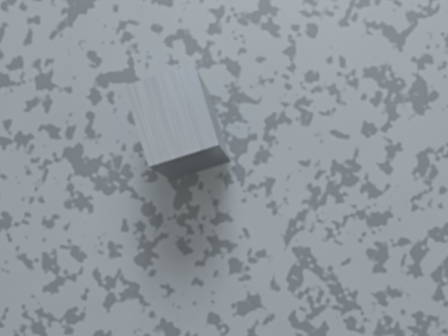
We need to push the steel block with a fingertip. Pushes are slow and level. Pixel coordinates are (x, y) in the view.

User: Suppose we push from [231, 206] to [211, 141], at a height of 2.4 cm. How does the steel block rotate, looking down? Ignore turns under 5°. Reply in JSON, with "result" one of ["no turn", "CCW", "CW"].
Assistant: {"result": "CCW"}
